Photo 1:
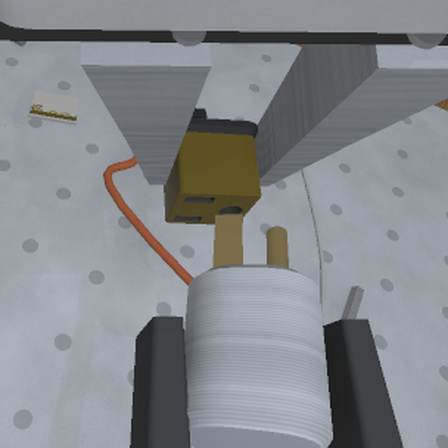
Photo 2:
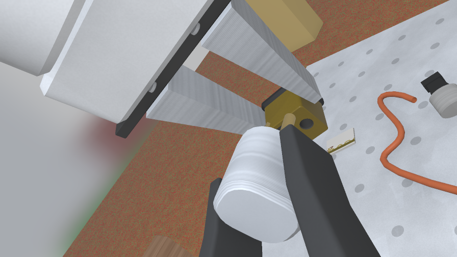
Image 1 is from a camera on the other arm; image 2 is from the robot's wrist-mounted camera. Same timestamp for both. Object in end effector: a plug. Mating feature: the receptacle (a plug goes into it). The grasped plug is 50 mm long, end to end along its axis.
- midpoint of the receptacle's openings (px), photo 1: (210, 210)
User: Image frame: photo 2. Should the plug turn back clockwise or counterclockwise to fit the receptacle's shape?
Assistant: clockwise
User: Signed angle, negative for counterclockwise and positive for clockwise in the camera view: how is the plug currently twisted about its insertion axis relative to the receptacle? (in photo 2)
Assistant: -20°
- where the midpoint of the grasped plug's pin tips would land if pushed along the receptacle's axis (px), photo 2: (281, 107)
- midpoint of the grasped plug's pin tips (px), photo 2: (283, 125)
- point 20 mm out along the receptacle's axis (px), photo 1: (216, 277)
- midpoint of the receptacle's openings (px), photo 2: (297, 130)
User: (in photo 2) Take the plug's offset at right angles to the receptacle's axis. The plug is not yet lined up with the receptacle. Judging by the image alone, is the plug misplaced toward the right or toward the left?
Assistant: Toward the left
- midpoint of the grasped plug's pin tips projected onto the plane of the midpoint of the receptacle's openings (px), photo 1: (245, 184)
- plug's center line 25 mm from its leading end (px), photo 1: (251, 324)
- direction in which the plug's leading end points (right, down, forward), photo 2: [0.29, -0.63, 0.72]
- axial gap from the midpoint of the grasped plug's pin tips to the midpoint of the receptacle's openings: 1.28 cm
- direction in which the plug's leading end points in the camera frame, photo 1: [0.16, -0.82, 0.54]
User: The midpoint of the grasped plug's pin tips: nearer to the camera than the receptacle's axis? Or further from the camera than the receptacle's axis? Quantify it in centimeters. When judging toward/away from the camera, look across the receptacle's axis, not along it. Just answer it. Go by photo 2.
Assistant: 1.54 cm nearer
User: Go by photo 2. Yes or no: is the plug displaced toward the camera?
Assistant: Yes
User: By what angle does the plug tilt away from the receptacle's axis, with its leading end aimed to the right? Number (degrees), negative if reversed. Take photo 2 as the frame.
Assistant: 16
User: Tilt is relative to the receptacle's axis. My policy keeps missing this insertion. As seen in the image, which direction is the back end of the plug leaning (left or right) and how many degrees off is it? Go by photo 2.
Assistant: Left, 16 degrees
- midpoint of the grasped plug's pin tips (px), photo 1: (251, 231)
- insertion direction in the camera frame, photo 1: [-0.01, -0.93, 0.35]
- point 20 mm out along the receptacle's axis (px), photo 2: (302, 160)
